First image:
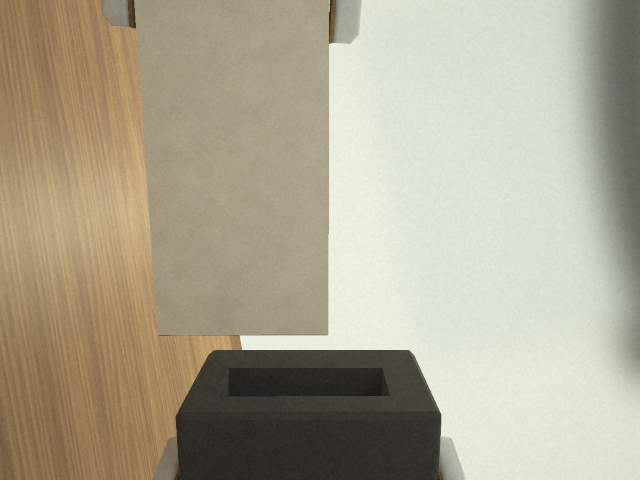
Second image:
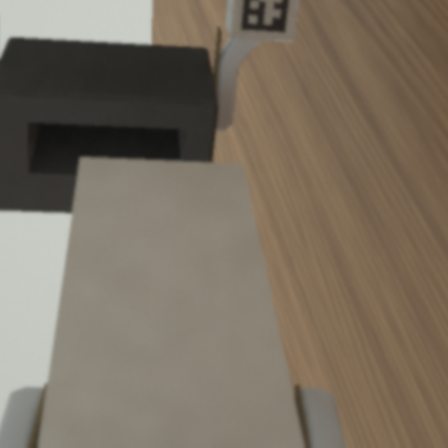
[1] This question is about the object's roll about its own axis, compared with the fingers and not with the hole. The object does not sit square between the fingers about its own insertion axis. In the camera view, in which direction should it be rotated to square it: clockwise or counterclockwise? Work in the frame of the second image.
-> Counterclockwise
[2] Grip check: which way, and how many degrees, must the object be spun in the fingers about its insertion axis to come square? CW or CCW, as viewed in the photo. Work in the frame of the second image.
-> CCW 4°
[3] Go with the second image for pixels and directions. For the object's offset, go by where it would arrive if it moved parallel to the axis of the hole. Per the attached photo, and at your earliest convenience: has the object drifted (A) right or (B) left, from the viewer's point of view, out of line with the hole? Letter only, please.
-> A
